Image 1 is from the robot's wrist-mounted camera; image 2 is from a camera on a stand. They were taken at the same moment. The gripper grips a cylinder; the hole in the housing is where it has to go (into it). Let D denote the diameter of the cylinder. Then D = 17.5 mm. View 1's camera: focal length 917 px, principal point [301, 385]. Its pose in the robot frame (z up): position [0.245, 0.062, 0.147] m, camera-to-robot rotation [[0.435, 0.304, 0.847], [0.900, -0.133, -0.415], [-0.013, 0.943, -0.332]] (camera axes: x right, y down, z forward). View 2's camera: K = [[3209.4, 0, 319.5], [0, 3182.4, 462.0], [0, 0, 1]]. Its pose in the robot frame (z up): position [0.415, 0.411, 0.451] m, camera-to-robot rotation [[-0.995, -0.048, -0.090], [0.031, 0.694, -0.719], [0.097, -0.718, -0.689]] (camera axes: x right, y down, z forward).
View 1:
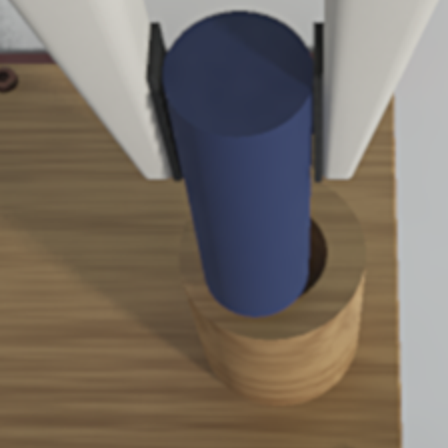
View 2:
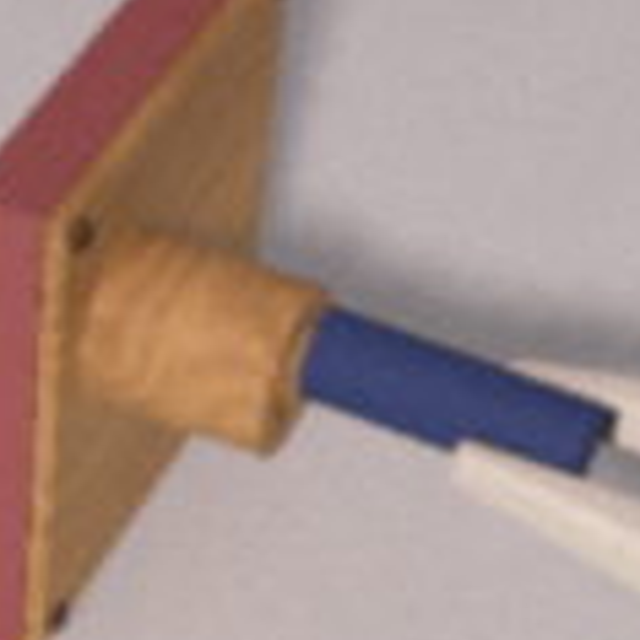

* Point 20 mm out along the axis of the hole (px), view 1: [265, 191]
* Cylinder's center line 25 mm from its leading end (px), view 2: [449, 400]
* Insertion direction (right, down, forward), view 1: [0.02, 0.33, 0.94]
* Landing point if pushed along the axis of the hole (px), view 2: [304, 347]
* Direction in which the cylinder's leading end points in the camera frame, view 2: [-0.91, -0.35, 0.24]
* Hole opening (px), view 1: [272, 252]
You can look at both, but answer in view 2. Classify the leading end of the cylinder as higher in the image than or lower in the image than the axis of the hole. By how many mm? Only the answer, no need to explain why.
4.9 mm higher
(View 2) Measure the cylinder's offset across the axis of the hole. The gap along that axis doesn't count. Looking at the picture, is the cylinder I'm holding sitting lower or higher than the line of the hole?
higher
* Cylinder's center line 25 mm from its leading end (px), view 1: [249, 190]
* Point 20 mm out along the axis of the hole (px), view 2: [401, 411]
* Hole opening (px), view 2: [296, 373]
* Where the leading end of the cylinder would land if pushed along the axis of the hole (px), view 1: [256, 275]
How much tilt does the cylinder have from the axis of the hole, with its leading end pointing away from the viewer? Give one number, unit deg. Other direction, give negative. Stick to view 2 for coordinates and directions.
1
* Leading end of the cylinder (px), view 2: [318, 351]
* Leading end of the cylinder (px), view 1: [255, 268]
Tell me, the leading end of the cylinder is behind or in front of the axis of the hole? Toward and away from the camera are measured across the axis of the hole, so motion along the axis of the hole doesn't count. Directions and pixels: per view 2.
In front
